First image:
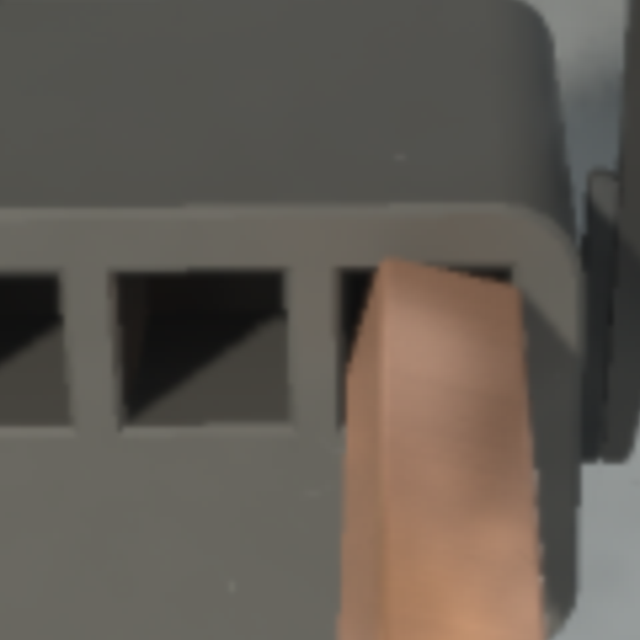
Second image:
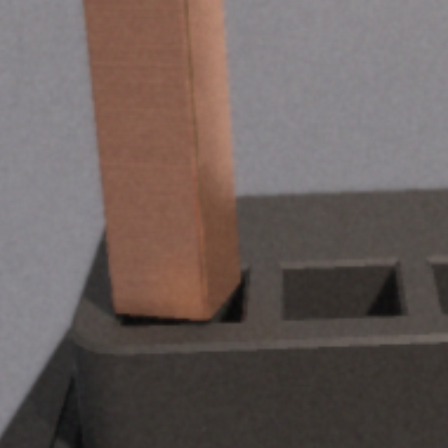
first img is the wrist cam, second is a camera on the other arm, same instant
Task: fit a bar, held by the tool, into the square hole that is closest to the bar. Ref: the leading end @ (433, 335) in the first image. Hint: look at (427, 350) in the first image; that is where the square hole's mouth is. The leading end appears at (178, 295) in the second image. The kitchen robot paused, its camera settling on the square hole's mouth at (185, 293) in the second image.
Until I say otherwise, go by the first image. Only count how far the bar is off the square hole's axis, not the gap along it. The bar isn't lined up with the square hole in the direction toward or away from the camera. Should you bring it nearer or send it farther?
Farther
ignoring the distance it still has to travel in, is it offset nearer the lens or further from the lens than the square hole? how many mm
nearer the lens, 1.4 mm
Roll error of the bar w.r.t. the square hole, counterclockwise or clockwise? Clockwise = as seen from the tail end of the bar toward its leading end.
clockwise
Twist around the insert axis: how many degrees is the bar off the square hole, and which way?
16°, clockwise
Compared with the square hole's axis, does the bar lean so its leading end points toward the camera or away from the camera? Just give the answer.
toward
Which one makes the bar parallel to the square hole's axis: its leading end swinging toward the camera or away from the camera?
away
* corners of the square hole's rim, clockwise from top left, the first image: (340, 273), (512, 271), (511, 425), (344, 427)
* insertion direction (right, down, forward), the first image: [0.02, -0.49, 0.87]
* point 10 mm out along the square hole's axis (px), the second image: (177, 202)
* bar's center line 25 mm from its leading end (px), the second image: (158, 47)
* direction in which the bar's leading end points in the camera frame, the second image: [0.03, 0.95, 0.32]
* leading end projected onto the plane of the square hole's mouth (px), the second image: (179, 300)
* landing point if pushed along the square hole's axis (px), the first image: (433, 331)
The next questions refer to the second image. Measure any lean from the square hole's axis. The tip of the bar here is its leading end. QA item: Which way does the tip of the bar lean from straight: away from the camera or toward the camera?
The tip leans 4° toward the camera.
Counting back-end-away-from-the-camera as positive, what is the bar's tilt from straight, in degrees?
4 degrees
